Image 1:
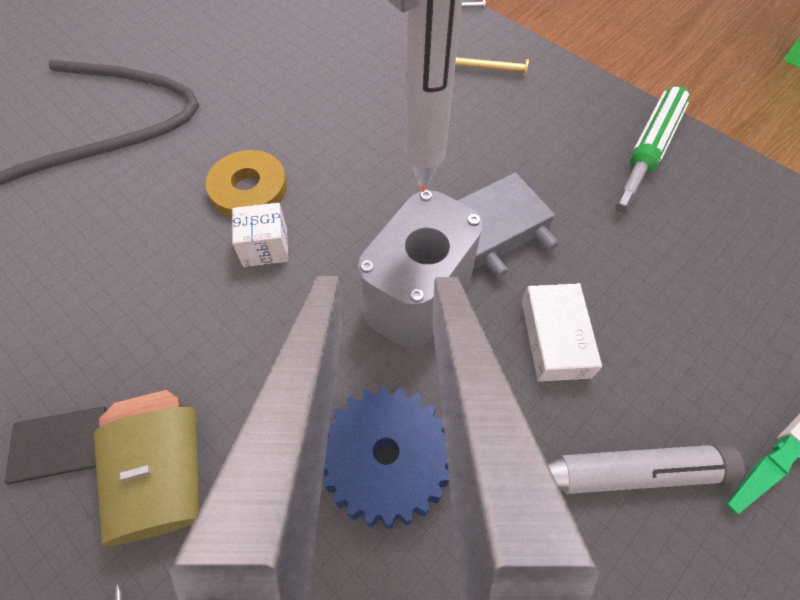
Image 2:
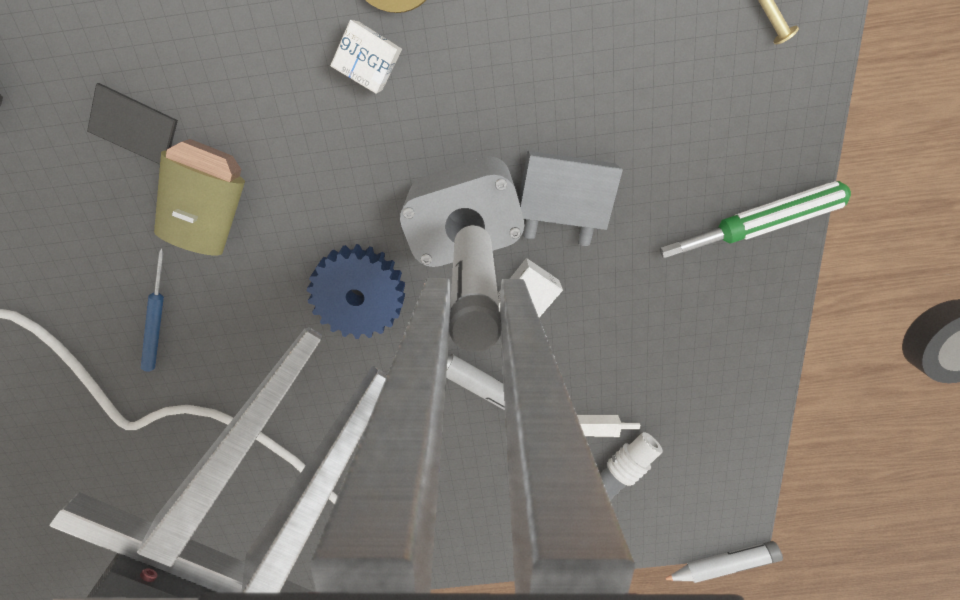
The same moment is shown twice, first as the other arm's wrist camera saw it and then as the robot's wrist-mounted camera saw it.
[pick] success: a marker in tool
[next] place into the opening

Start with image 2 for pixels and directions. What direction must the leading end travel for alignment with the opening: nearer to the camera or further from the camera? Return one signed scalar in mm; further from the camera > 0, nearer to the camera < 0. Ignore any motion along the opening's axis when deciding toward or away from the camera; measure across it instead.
8.1
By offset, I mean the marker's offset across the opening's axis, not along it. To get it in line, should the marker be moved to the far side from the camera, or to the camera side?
To the far side from the camera, 8.1 mm.
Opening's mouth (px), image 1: (427, 245)
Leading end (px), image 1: (422, 190)
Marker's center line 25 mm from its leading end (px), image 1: (426, 140)
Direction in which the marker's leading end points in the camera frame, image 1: [0.01, 0.49, 0.87]
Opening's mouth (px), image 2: (465, 227)
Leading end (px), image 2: (472, 227)
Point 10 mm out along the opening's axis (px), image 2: (464, 234)
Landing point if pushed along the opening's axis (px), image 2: (471, 210)
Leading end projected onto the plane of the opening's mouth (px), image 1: (420, 229)
